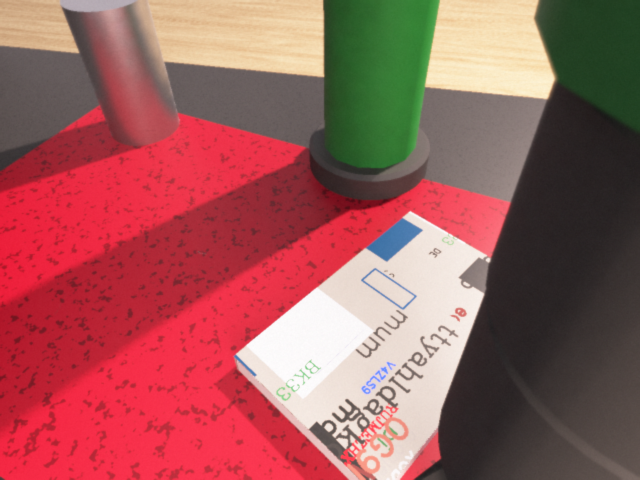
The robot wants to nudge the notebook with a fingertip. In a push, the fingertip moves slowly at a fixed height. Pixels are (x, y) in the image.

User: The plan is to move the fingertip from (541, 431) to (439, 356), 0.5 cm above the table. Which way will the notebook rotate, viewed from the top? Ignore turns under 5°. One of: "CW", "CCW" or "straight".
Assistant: straight
